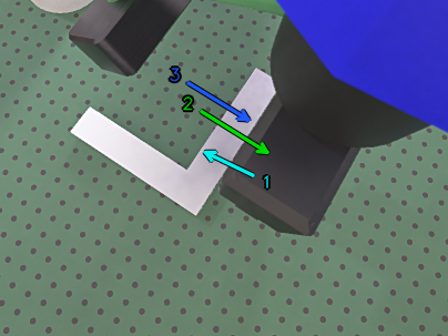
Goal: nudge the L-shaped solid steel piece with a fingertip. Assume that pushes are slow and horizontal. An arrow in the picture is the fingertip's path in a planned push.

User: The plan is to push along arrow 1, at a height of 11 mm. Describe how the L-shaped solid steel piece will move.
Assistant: It slides along with almost no turn.

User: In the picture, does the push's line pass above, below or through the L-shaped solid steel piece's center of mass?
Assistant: Through it

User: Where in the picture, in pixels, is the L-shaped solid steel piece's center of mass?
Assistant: (186, 145)

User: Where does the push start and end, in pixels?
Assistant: From (253, 175) to (205, 152)
